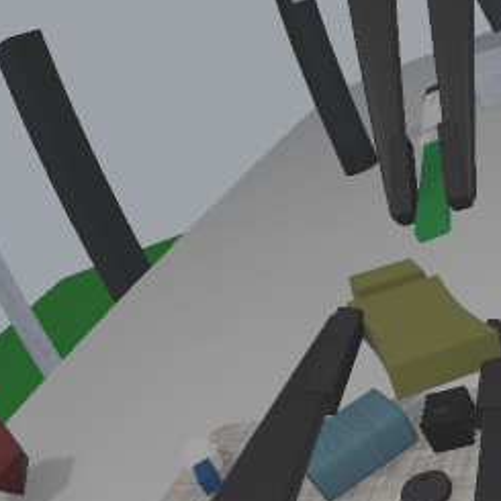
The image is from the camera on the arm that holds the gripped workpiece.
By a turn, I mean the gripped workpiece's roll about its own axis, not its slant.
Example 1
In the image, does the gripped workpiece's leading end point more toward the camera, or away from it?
away
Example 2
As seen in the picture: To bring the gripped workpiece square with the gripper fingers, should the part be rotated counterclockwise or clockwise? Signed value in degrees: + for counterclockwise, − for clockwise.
-12.6
